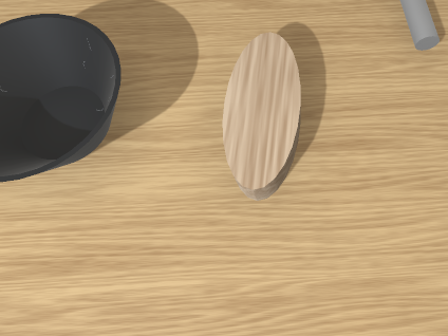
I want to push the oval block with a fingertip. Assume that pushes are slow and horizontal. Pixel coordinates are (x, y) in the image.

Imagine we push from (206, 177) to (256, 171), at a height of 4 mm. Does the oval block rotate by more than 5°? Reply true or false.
true
